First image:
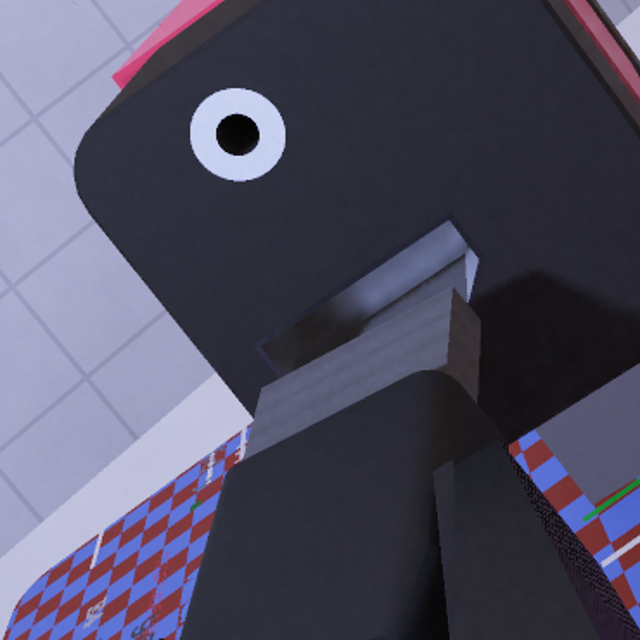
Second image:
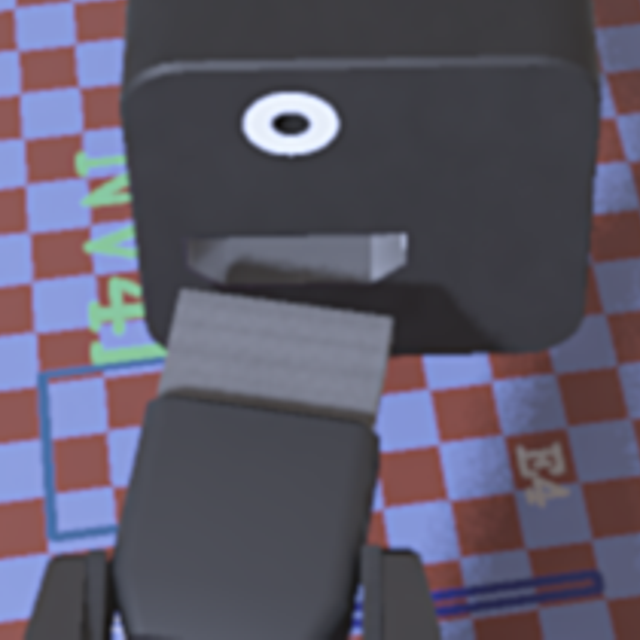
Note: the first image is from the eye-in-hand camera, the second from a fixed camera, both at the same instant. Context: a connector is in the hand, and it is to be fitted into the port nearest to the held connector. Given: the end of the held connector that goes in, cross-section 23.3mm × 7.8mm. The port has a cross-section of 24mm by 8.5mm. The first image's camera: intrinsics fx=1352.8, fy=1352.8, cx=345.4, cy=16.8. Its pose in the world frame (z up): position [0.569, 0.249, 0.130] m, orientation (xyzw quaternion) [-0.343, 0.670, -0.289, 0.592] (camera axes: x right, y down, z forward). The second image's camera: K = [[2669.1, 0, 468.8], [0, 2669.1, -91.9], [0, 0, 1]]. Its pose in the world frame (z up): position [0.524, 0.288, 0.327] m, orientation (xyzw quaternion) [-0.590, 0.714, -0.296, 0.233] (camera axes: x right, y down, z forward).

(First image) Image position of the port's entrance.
[377, 315]
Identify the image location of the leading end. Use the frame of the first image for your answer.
[378, 364]
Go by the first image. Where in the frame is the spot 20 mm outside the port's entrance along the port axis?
[368, 411]
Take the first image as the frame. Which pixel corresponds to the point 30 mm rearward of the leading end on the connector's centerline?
[341, 611]
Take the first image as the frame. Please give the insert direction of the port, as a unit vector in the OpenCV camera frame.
[0.06, -0.21, 0.98]
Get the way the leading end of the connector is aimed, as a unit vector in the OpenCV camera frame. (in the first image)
[0.12, -0.41, 0.90]
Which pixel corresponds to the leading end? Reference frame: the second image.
[287, 318]
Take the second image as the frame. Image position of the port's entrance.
[297, 260]
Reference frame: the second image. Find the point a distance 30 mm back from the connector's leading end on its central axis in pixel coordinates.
[236, 575]
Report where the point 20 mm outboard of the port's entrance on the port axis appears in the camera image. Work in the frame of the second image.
[295, 412]
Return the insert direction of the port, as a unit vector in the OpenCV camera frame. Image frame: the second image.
[-0.04, -0.72, 0.70]
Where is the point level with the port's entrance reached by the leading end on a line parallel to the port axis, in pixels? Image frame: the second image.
[288, 270]
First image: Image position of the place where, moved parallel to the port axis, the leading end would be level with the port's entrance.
[380, 335]
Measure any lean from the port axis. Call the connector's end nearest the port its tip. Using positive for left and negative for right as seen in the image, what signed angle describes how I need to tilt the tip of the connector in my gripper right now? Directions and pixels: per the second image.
10°
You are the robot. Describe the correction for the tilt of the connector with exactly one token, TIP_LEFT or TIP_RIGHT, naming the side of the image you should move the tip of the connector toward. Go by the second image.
TIP_LEFT
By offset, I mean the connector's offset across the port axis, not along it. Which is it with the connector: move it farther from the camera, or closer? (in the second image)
Move it closer to the camera, 2.0 mm.
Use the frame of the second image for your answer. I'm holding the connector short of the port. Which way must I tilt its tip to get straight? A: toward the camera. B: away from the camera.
B
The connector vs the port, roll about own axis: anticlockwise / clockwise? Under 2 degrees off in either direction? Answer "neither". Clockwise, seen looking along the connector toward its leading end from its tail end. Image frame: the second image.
neither
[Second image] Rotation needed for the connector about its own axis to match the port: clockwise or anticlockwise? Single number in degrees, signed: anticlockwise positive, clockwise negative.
1
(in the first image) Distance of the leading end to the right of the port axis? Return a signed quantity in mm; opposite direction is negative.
0.5
